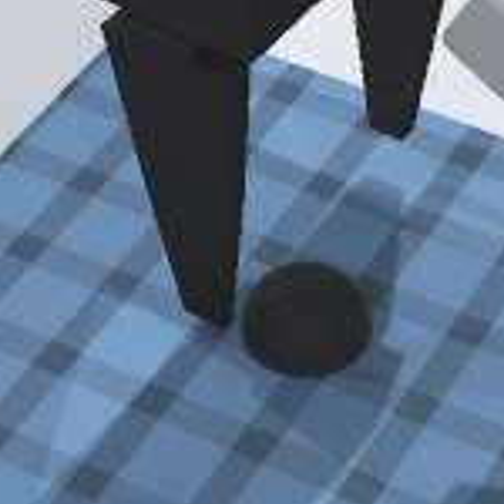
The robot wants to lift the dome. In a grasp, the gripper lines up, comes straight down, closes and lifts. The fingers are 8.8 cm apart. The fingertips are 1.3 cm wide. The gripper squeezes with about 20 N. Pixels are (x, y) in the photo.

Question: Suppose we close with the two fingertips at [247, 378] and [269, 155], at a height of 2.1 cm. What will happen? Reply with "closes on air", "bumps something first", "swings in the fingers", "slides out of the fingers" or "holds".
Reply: closes on air
